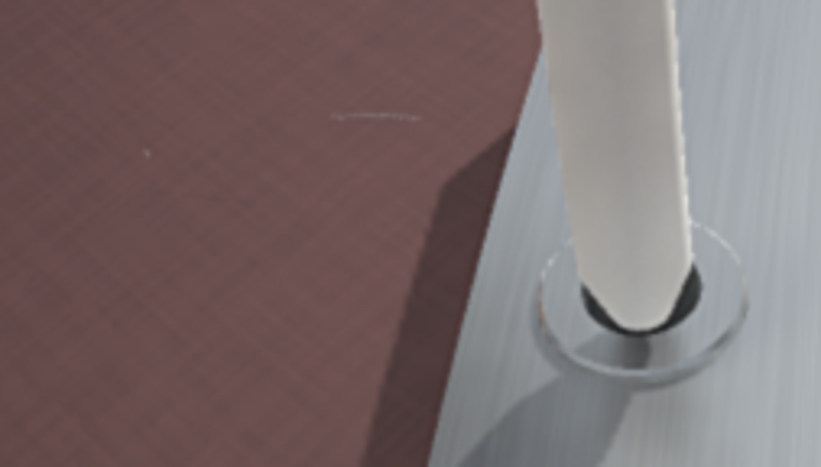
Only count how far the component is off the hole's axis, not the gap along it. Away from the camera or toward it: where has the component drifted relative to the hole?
Toward it
